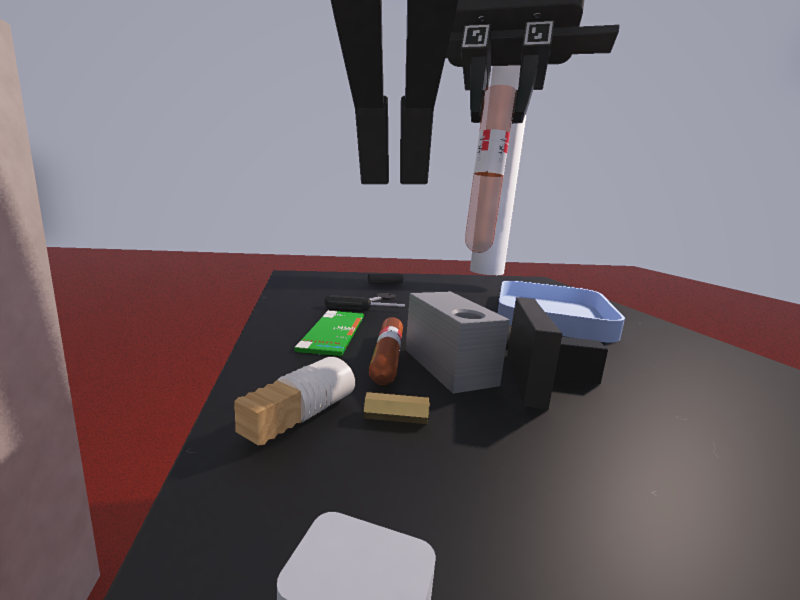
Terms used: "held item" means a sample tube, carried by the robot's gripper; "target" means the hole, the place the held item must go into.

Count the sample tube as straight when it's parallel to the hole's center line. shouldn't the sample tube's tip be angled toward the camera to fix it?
no
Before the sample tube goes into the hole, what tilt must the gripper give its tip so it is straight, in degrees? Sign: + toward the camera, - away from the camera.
-4°
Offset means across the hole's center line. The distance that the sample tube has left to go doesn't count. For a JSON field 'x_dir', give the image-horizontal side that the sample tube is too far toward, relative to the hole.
right
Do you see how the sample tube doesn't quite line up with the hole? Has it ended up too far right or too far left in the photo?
It's ended up too far right.
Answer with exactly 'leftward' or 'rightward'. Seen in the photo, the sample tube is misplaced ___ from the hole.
rightward
